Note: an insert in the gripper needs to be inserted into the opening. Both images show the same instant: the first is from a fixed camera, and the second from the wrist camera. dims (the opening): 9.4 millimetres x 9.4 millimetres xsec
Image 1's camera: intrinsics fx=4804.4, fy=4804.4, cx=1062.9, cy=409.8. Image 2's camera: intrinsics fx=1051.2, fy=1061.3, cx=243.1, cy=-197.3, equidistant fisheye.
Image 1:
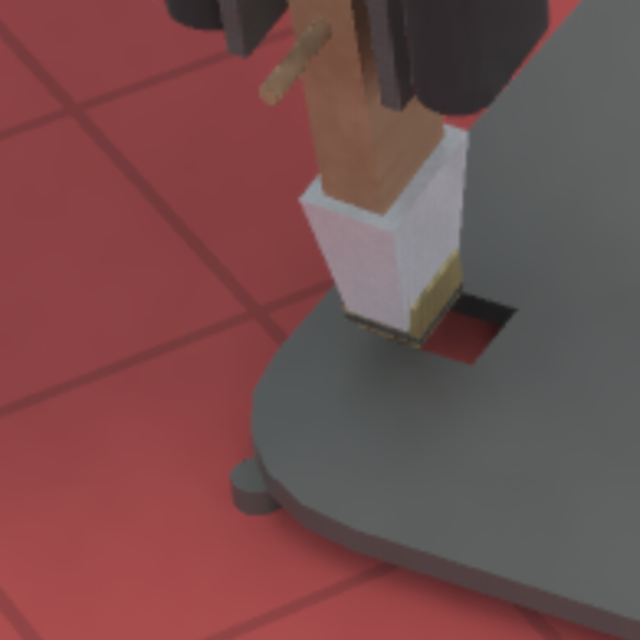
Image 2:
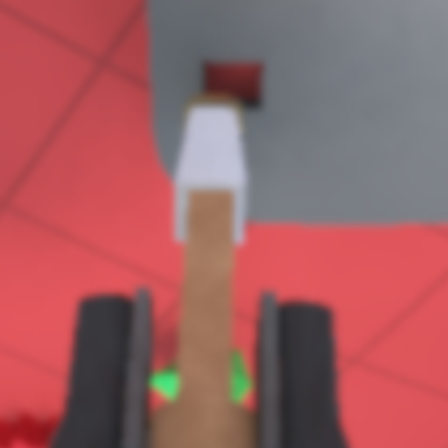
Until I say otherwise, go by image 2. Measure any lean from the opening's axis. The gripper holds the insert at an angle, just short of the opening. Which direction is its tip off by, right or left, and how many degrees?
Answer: Left, 1.9 degrees

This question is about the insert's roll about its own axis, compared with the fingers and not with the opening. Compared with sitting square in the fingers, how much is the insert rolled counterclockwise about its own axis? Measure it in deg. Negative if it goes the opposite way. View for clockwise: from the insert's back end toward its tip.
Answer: 0.0

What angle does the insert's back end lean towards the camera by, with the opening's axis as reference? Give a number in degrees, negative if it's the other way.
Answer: -8.6

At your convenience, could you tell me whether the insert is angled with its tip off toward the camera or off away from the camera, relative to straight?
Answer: Toward

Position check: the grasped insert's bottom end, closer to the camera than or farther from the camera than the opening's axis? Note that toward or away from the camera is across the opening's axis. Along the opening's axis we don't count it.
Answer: farther

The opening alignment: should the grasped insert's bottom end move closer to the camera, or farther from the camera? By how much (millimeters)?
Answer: closer, 3.1 mm

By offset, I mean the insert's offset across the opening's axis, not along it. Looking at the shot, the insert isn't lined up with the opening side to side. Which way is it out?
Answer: Left

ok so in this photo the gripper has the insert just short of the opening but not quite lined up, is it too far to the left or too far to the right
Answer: too far to the left

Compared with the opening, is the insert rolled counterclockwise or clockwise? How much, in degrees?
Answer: clockwise, 1.9°

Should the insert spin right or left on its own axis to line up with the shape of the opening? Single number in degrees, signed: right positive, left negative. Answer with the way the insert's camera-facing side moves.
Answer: -1.9
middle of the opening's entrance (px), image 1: (452, 323)
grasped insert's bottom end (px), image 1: (408, 328)
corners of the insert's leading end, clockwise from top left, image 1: (401, 309), (435, 321), (416, 348), (381, 335)
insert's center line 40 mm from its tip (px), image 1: (364, 31)
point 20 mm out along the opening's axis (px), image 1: (442, 159)
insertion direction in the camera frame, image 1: [-0.04, 0.76, 0.65]
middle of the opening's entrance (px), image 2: (233, 86)
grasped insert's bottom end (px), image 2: (213, 102)
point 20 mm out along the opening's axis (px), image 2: (228, 168)
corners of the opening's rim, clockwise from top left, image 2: (203, 61), (263, 62), (262, 110), (203, 109)
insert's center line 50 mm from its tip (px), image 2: (204, 379)
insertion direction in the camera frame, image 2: [0.03, -0.36, 0.93]
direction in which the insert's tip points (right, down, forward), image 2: [0.00, -0.50, 0.87]
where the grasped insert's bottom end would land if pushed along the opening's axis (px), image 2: (213, 100)
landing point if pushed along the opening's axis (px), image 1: (408, 332)

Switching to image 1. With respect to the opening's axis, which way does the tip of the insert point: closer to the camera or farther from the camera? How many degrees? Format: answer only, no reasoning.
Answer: farther, 8.3°
